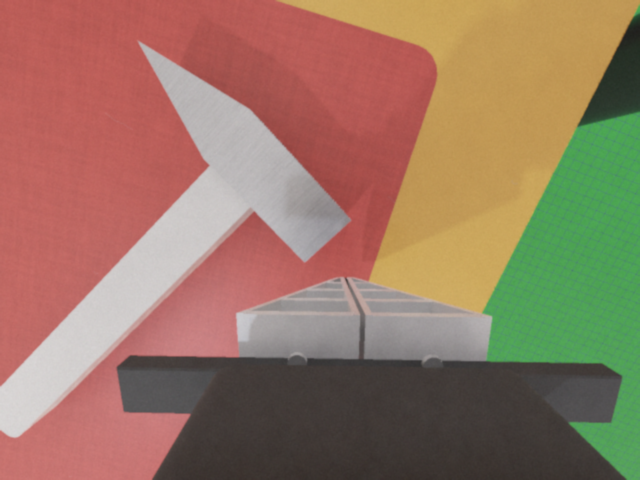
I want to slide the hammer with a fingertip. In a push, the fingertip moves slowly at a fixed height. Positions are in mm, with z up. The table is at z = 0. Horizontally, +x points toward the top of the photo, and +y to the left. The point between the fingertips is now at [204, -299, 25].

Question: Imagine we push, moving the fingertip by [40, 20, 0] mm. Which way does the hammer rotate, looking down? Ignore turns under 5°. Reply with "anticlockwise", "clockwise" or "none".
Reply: anticlockwise
